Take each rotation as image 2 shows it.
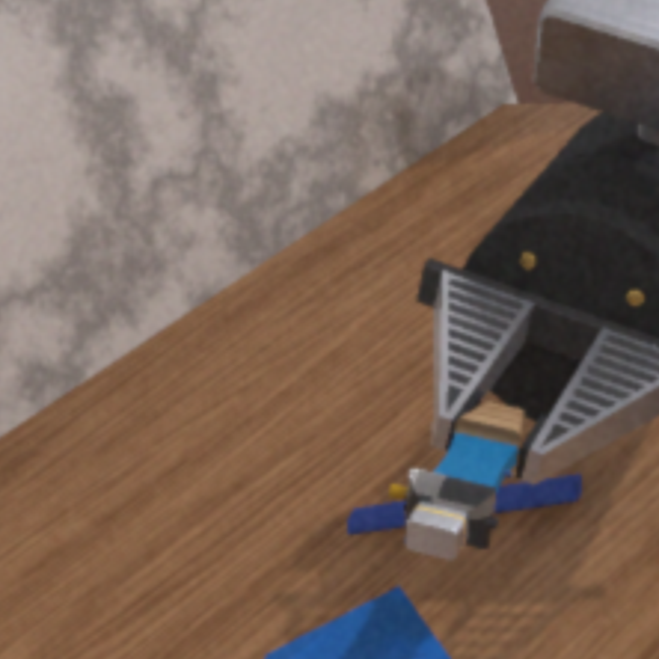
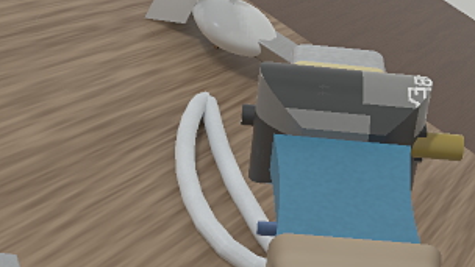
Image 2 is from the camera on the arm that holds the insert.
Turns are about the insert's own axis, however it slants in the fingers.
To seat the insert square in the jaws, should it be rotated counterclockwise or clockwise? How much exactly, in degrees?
Counterclockwise, 7.6 deg
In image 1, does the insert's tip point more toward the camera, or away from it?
Toward
